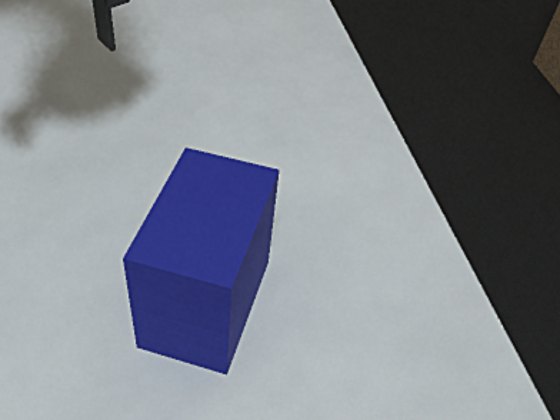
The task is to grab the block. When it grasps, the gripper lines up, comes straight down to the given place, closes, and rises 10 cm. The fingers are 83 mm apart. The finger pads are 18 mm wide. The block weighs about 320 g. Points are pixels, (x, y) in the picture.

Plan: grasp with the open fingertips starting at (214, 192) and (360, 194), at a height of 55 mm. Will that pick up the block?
No
